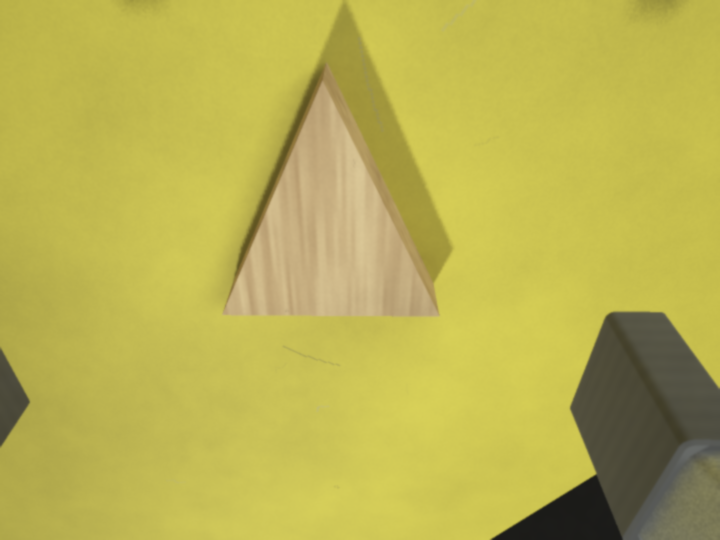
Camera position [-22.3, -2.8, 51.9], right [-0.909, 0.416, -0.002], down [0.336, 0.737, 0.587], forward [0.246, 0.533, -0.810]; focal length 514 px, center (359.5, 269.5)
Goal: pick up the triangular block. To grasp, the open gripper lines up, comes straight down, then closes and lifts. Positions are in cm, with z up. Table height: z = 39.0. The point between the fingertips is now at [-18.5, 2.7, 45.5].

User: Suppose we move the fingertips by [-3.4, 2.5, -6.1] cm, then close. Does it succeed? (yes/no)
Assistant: no
